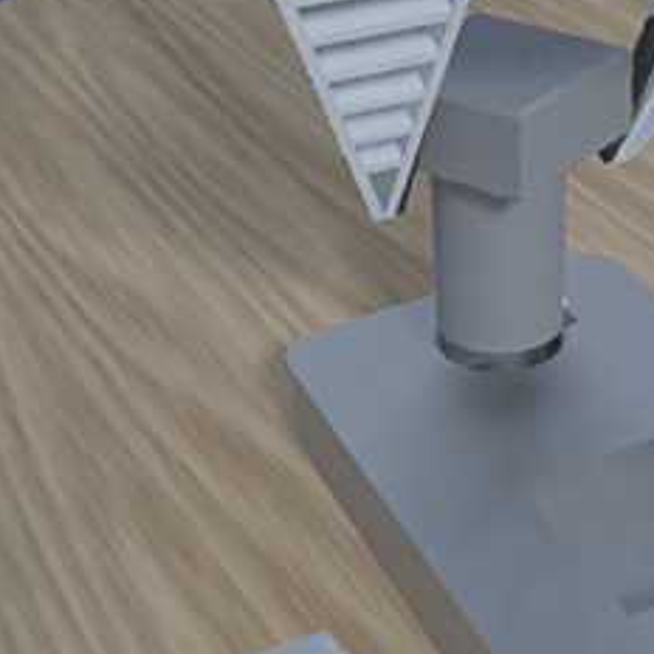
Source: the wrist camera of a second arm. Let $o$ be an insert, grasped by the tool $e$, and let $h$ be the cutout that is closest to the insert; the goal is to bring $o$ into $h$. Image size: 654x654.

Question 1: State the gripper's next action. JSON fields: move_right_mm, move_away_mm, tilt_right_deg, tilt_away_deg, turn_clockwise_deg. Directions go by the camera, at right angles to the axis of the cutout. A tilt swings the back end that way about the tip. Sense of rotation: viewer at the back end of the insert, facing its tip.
{"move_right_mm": 0.0, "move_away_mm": 6.4, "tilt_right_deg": -1, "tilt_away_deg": -3, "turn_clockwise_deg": 27}

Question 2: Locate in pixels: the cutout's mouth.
[500, 332]

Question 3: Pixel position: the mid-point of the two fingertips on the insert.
[501, 179]

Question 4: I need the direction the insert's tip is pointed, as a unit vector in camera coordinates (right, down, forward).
[0.02, 0.80, 0.60]

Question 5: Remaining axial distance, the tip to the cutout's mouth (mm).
7.1 mm

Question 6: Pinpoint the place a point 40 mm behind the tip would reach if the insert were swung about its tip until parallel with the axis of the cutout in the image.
[492, 99]

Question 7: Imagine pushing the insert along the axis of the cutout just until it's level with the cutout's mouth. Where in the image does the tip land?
[501, 353]
